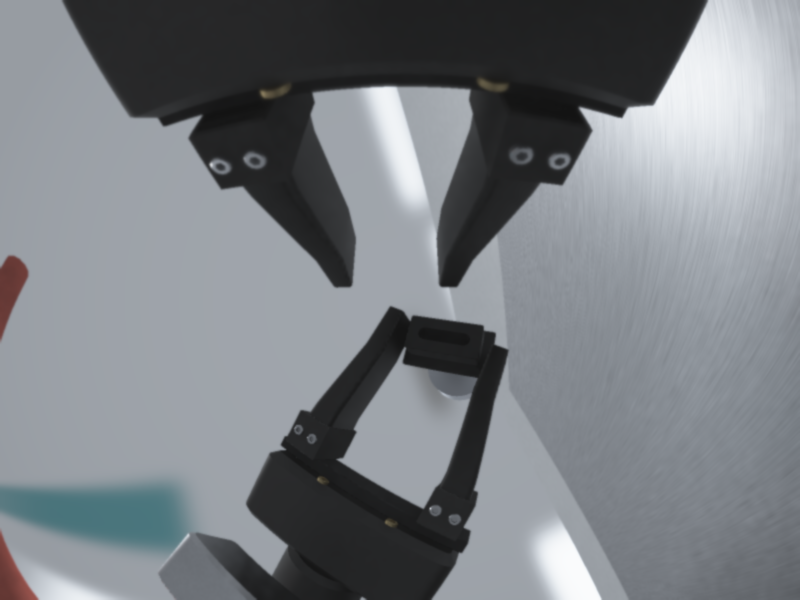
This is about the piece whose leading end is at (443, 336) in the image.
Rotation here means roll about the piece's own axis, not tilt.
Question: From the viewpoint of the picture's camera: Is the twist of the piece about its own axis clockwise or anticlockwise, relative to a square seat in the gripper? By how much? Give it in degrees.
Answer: 12° anticlockwise

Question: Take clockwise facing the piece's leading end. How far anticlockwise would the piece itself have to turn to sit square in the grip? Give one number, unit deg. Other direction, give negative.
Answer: -12

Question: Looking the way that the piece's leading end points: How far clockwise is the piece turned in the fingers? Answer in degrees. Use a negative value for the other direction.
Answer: 12

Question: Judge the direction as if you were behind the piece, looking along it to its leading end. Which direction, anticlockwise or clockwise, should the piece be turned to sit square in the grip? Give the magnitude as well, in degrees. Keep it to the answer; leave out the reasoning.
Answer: 12° anticlockwise

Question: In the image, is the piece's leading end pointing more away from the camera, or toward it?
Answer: toward
